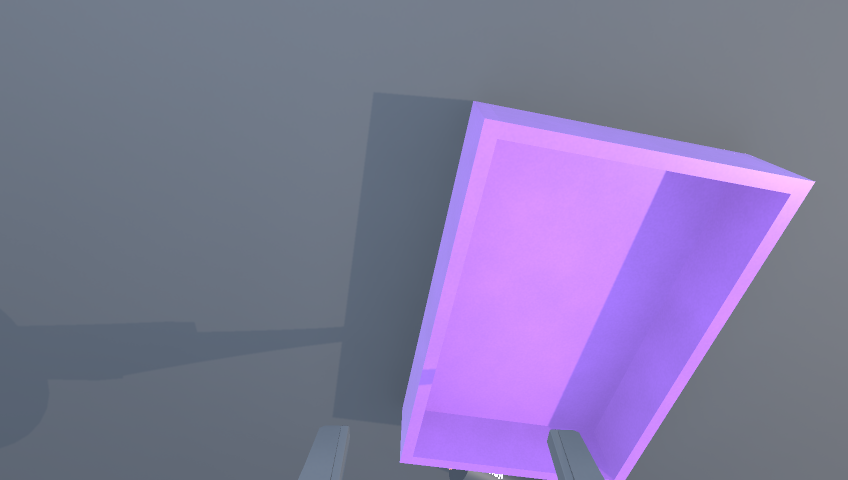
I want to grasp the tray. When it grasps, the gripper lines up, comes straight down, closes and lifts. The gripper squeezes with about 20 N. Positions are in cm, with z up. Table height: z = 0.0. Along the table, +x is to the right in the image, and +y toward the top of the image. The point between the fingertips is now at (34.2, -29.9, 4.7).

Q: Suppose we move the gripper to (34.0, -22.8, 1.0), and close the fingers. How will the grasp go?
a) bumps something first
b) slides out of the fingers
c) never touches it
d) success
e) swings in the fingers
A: a
